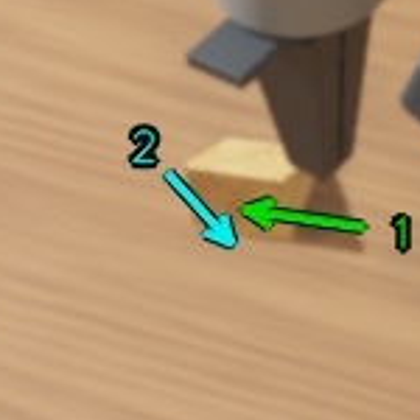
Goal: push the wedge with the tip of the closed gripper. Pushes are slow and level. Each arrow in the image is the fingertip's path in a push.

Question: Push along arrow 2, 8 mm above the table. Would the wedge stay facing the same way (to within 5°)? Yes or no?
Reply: No
